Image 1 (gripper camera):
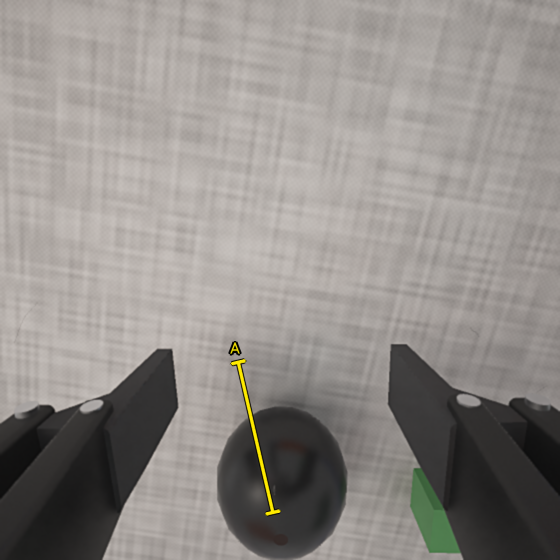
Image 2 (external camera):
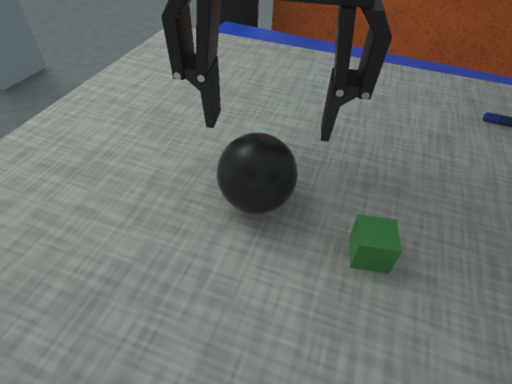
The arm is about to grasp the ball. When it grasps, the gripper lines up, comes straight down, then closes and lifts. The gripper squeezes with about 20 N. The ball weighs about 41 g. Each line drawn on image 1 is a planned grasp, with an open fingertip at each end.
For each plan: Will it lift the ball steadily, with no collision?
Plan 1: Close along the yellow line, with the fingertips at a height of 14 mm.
Yes.
